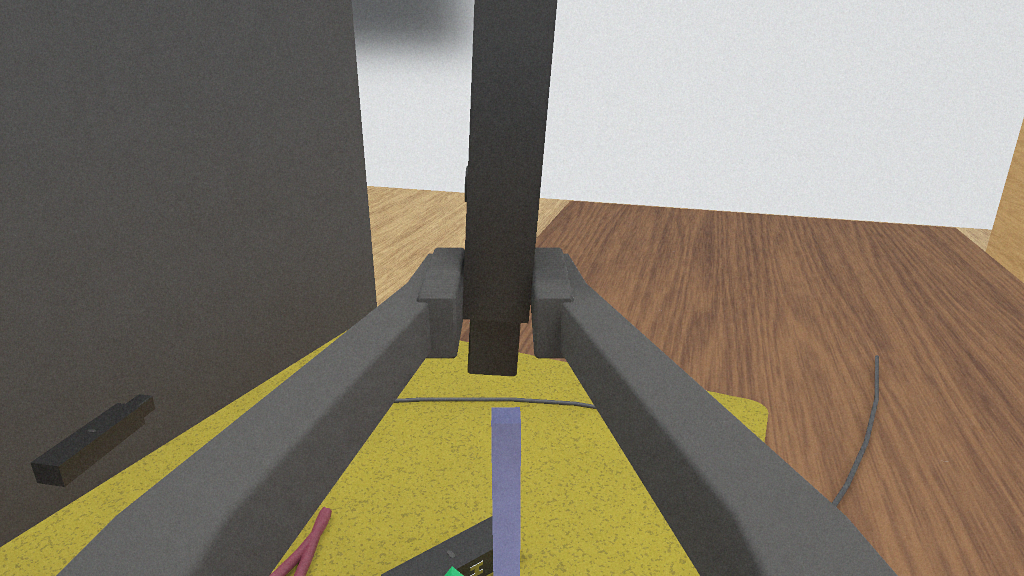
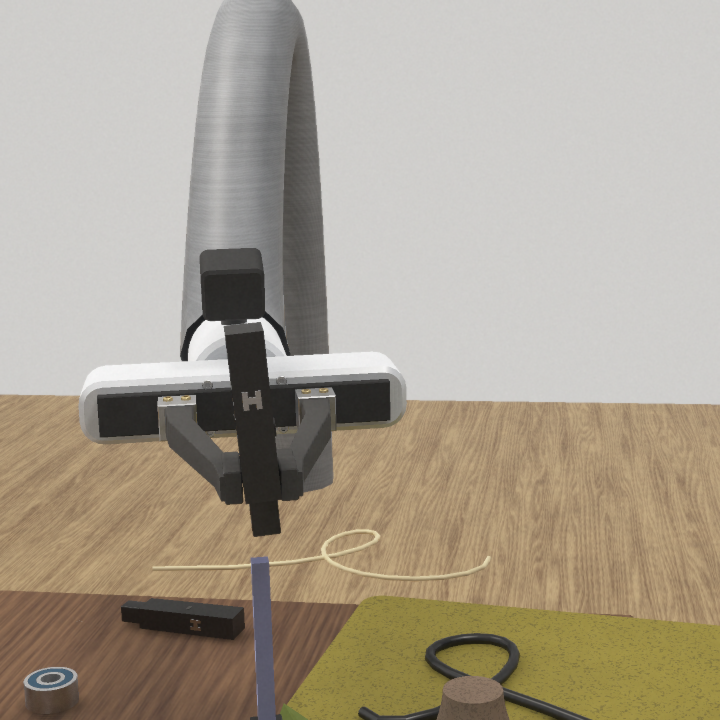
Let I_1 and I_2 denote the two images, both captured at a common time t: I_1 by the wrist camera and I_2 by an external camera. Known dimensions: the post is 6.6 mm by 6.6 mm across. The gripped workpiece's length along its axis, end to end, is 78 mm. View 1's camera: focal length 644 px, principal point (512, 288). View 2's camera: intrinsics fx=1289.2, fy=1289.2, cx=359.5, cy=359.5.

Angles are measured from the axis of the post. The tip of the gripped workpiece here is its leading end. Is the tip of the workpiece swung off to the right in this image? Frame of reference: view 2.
Yes.
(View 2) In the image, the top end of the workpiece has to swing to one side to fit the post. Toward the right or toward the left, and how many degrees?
Toward the right, 4°
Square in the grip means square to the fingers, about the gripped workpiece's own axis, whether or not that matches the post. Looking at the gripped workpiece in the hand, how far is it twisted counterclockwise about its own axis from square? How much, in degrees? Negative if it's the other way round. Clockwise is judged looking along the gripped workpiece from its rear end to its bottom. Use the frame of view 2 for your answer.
0
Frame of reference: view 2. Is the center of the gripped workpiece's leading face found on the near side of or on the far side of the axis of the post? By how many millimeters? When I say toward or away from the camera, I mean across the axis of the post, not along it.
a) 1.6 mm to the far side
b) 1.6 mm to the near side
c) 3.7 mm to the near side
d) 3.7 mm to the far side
b
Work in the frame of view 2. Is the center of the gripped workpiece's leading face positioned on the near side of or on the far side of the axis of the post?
near side
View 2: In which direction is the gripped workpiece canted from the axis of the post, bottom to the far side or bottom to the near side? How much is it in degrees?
0°
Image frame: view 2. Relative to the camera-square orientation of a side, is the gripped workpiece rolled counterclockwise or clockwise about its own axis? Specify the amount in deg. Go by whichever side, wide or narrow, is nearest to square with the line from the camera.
counterclockwise, 1°
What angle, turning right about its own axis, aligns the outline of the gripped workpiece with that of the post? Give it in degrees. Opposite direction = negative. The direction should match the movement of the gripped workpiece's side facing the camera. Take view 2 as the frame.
1
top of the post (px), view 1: (505, 415)
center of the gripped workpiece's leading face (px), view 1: (492, 364)
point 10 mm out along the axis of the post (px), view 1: (505, 376)
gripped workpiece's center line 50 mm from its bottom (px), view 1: (507, 134)
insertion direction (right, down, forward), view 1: [0.00, 0.93, 0.37]
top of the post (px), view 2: (259, 560)
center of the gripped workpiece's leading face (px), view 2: (266, 530)
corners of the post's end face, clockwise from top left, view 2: (250, 557), (267, 556), (269, 562), (251, 563)
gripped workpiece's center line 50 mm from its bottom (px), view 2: (251, 403)
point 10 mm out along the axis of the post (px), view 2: (258, 535)
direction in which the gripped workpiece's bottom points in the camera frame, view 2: [0.09, 0.97, 0.22]
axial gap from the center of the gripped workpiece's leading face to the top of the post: 12.1 mm
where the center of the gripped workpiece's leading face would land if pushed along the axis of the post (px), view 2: (267, 561)
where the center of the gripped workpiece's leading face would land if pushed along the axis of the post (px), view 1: (493, 411)
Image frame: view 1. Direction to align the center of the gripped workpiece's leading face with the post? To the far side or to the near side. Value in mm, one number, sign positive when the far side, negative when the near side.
-1.8
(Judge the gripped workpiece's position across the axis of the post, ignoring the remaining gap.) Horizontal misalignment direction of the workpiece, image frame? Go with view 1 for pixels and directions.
left
